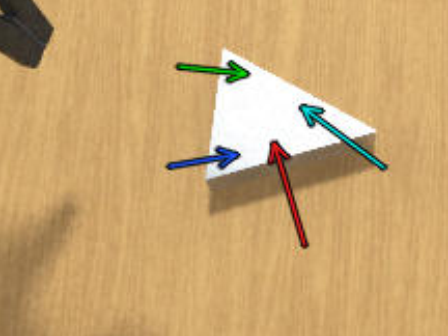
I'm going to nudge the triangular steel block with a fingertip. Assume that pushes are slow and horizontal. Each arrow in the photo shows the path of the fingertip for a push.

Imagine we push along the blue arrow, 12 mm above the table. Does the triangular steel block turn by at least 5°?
Yes

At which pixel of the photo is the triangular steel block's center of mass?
[269, 126]

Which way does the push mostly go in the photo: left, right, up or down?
right
